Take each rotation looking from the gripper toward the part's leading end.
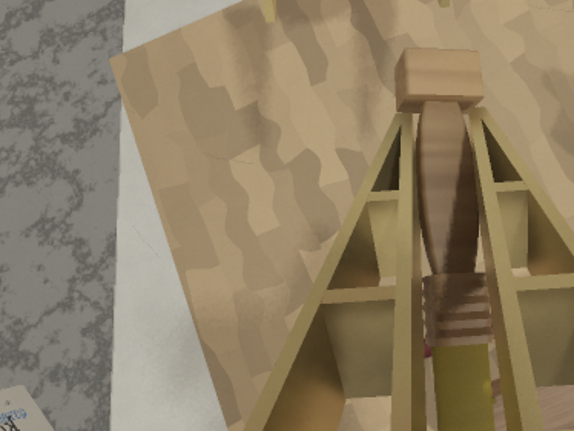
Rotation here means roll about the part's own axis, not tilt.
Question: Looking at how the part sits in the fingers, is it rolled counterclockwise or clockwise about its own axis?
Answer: Clockwise
